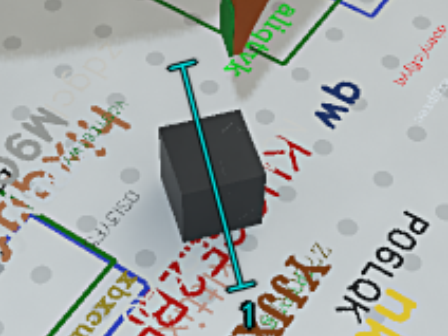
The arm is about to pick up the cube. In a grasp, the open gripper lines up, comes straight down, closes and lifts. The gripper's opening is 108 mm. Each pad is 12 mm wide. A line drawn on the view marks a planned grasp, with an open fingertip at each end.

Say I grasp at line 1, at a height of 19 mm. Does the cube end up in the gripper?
Yes
